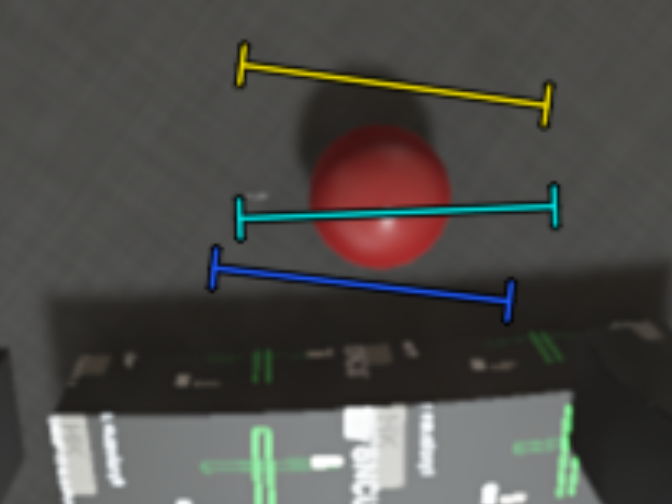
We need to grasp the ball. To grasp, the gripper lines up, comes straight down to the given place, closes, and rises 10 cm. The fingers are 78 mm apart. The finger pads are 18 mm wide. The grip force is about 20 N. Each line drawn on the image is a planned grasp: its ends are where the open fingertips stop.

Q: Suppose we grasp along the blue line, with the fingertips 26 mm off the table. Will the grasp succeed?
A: No
